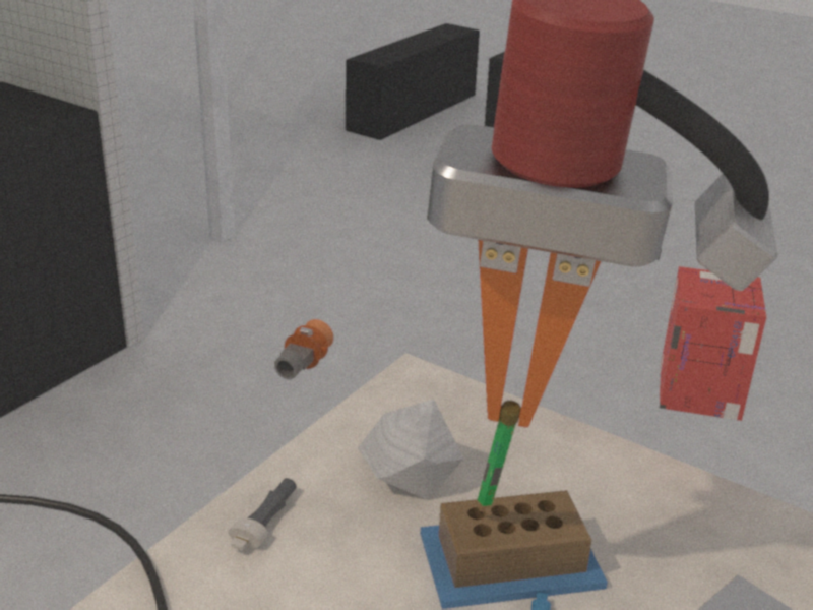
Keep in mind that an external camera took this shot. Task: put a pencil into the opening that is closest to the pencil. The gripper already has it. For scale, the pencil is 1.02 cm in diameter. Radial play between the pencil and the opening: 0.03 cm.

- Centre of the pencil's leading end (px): (481, 513)
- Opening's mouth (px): (476, 513)
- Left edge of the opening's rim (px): (467, 512)
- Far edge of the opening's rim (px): (476, 507)
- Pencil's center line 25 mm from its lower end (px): (488, 489)
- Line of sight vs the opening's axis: 49 degrees
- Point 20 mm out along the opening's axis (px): (478, 486)
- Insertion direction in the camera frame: [-0.03, 0.87, 0.50]
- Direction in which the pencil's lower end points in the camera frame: [-0.10, 0.68, 0.73]
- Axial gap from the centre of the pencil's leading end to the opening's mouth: 3.8 mm
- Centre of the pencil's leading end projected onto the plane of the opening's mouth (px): (481, 518)
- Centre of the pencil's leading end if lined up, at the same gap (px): (476, 508)
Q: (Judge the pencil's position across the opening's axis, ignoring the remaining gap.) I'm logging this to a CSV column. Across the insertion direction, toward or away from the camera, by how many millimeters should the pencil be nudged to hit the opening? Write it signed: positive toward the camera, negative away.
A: -3.8
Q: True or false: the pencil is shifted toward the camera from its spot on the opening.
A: True
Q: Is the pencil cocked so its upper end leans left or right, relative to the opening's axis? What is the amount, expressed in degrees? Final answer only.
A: 6 degrees right
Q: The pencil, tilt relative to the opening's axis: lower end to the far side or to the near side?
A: Far side
